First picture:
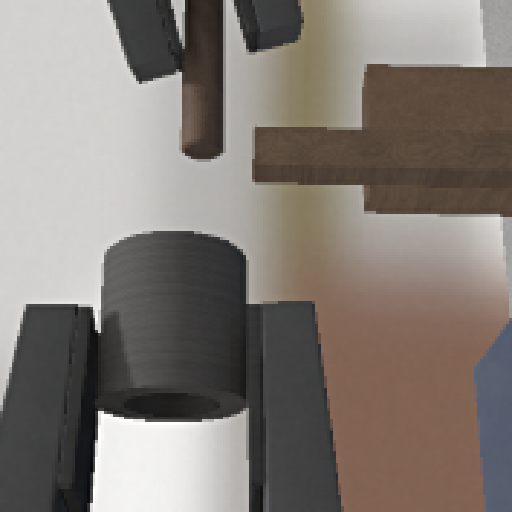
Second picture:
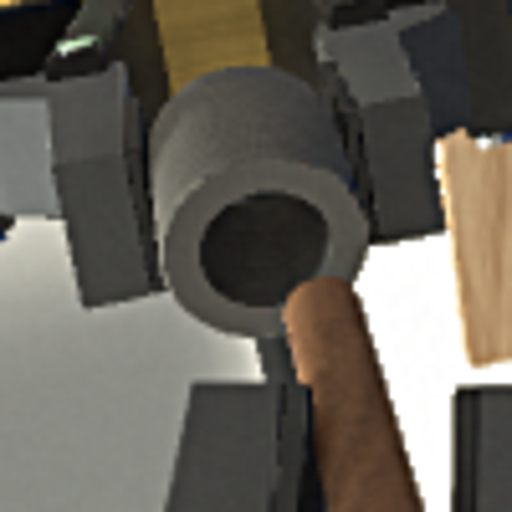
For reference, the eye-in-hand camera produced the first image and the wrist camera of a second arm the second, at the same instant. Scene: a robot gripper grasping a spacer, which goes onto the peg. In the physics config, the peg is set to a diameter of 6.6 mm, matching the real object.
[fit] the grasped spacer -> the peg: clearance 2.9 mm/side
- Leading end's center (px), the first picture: (175, 258)
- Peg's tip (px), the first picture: (202, 151)
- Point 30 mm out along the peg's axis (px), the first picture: (200, 343)
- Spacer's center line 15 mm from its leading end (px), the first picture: (172, 364)
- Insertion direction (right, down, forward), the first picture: [-0.01, -0.88, 0.47]
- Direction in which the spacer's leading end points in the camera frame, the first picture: [-0.01, -0.88, 0.47]
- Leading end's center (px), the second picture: (266, 250)
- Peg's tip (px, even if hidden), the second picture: (323, 308)
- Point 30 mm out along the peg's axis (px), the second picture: (280, 146)
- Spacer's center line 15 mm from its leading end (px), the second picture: (249, 175)
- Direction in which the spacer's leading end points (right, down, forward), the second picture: [0.23, 0.43, -0.87]
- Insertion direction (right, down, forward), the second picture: [0.23, 0.43, -0.87]
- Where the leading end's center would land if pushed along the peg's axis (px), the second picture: (292, 365)
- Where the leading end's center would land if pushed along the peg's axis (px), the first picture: (178, 136)
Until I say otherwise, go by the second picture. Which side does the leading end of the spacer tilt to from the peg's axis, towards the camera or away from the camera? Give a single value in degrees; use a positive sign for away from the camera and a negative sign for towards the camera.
0.0
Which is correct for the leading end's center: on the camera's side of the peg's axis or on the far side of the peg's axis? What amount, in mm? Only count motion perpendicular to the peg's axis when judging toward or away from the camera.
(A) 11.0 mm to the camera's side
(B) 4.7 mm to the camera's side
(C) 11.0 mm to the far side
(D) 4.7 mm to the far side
D
